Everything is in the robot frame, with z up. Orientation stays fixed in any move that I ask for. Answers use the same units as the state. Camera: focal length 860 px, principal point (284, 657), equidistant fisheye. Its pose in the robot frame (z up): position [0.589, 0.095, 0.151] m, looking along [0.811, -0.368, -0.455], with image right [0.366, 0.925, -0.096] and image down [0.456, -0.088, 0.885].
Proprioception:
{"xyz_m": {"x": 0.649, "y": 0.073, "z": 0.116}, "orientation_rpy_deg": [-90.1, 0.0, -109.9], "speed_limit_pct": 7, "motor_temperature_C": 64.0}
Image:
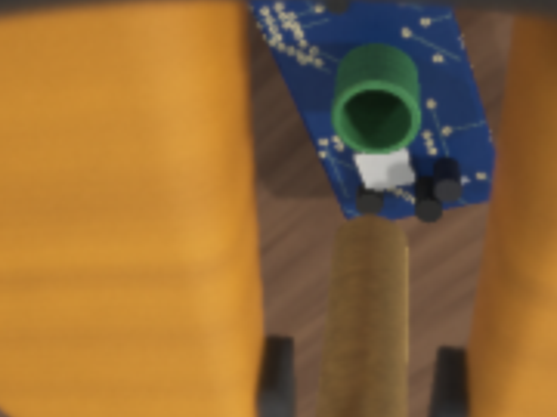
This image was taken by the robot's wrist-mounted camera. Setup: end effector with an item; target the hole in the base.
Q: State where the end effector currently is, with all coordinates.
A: {"x": 0.649, "y": 0.073, "z": 0.116}
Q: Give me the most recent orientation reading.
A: [-90.1, 0.0, -109.9]
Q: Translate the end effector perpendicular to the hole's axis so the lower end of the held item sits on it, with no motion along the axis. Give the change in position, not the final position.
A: {"x": 0.003, "y": -0.001, "z": 0.000}
